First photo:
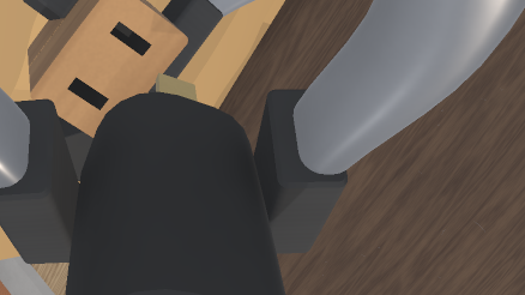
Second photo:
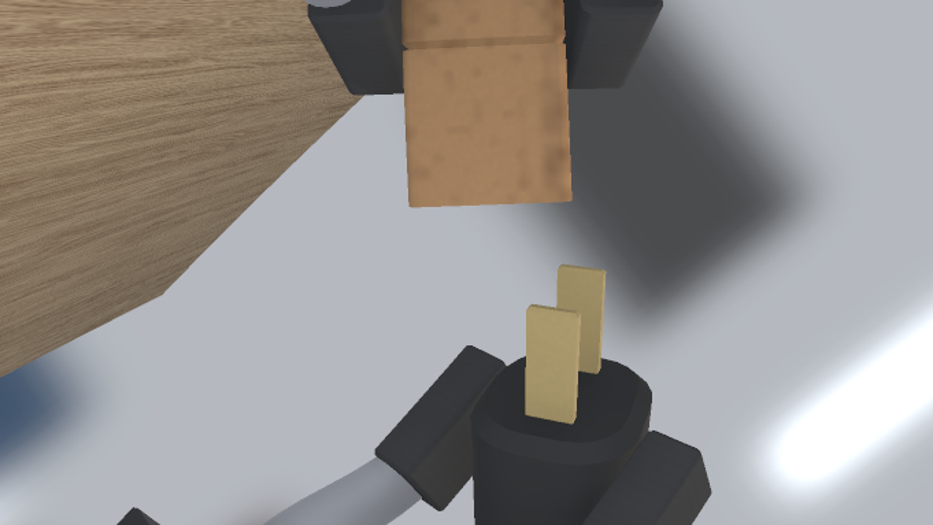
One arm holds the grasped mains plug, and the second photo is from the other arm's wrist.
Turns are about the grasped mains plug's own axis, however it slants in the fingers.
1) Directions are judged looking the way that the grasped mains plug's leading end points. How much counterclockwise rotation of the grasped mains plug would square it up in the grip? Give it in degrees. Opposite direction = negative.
23
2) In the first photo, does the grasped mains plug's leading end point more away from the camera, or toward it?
away
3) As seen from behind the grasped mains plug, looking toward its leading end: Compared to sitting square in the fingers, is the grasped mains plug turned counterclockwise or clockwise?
clockwise
